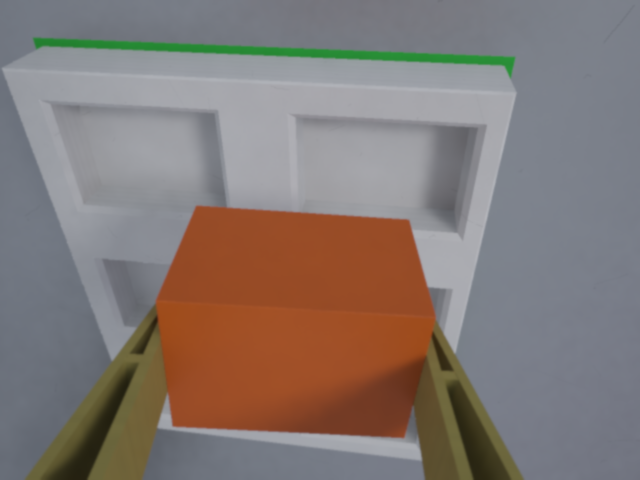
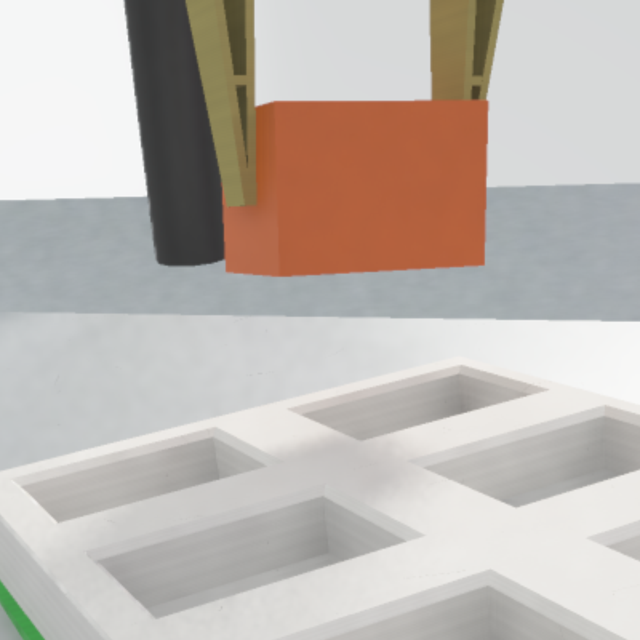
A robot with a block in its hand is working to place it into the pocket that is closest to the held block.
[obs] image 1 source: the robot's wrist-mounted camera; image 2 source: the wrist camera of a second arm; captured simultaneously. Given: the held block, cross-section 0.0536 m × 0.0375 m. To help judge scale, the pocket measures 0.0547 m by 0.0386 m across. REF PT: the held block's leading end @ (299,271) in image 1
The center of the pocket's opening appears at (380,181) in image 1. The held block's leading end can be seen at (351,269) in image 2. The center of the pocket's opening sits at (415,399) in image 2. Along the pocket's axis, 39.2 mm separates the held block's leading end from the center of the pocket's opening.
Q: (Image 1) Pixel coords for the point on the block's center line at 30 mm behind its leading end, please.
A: (294,352)
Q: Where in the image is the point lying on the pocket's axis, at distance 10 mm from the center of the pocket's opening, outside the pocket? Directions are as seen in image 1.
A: (379,198)
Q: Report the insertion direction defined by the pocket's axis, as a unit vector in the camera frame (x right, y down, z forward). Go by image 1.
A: [0.13, -0.59, 0.79]
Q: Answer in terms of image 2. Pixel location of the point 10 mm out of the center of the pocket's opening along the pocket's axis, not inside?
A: (412,363)
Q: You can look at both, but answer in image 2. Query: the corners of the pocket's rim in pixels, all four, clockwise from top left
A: (295,408), (458,367), (540,390), (363,437)
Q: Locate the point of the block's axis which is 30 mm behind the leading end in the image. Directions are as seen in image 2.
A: (350,139)
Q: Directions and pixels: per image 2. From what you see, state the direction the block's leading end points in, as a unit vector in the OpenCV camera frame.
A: [0.04, 0.95, 0.32]
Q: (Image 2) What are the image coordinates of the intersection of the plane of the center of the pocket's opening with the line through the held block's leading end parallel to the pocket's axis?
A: (365,421)
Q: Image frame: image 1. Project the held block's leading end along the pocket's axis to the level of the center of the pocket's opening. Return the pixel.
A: (319,195)
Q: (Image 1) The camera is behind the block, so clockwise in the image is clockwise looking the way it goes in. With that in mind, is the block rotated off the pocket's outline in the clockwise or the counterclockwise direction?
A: It's rotated off in the clockwise direction.
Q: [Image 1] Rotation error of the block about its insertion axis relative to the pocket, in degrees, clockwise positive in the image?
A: +4
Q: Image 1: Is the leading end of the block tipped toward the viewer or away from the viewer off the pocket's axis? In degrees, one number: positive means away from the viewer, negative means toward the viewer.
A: 5
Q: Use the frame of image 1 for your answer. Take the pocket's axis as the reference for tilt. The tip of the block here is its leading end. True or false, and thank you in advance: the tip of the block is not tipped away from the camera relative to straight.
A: False
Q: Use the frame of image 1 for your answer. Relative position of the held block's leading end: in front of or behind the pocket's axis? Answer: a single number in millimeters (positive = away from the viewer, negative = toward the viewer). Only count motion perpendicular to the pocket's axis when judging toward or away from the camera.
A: 9.2
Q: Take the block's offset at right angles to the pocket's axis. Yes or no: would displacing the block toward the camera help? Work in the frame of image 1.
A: Yes
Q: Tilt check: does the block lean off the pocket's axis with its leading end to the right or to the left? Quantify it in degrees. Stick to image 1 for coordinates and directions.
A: left, 7°
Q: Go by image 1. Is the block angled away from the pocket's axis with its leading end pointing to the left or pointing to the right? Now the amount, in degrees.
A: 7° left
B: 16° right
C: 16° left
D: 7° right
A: A
